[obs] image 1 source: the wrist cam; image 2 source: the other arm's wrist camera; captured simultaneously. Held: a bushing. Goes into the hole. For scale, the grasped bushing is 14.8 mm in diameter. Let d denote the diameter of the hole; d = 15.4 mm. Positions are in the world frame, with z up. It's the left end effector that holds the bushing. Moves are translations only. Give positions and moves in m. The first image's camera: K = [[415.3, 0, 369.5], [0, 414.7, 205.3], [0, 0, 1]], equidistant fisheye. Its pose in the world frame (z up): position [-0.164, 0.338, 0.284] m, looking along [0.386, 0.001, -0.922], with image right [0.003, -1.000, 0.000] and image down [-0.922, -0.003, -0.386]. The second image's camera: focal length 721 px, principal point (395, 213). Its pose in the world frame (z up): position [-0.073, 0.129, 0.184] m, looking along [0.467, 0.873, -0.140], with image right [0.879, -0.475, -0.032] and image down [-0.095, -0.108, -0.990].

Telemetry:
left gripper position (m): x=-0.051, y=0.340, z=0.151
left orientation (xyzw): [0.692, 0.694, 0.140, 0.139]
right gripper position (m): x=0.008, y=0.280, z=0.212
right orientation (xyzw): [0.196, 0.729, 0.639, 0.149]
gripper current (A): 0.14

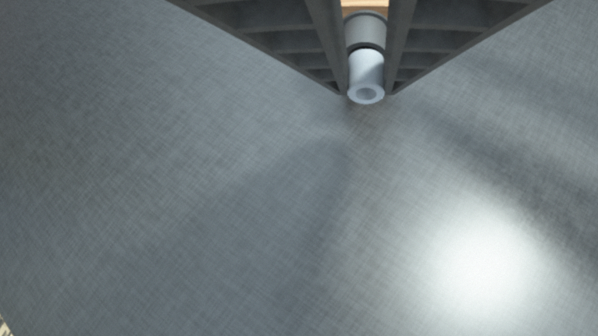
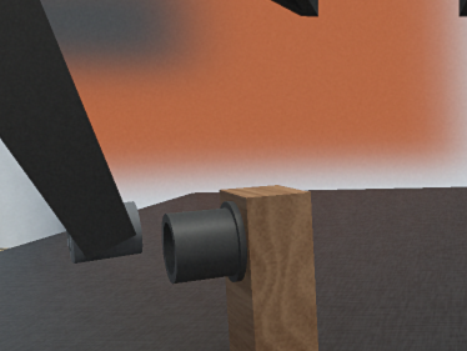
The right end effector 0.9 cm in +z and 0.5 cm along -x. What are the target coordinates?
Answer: x=0.003, y=0.280, z=0.221
